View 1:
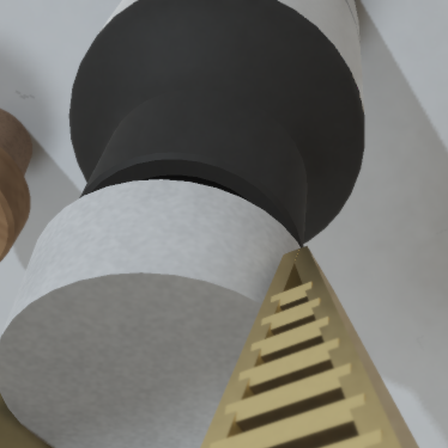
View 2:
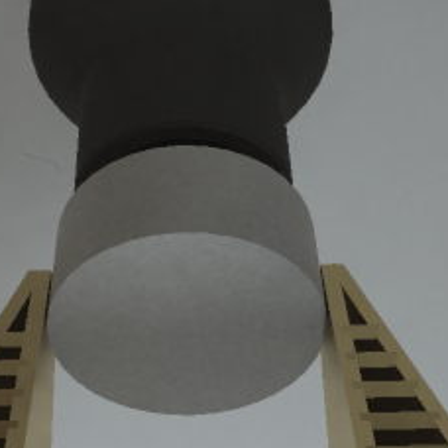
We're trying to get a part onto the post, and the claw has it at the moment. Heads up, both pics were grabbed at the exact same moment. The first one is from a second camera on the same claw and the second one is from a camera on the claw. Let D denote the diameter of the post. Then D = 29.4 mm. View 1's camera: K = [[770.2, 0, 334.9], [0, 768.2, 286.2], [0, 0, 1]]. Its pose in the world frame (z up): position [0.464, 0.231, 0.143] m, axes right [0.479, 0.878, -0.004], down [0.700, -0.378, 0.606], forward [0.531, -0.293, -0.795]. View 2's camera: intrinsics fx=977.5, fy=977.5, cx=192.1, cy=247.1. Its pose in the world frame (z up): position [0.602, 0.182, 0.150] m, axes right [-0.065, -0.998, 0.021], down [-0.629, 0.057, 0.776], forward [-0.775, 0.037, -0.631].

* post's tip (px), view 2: (184, 203)
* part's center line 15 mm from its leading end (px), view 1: (160, 389)
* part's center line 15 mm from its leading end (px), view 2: (187, 332)
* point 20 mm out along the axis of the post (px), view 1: (156, 367)
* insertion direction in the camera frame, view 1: [0.00, -0.61, 0.80]
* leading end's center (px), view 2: (185, 244)
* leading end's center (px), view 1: (175, 292)
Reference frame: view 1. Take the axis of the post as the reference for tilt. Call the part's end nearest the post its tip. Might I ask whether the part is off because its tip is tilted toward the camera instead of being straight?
Yes
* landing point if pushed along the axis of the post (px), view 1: (185, 258)
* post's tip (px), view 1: (186, 258)
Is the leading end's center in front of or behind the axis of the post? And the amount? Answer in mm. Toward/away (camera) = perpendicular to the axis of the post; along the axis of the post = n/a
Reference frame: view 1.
behind, 0.1 mm
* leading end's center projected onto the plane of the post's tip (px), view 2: (185, 203)
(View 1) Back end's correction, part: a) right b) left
b
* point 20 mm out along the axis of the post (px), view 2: (186, 326)
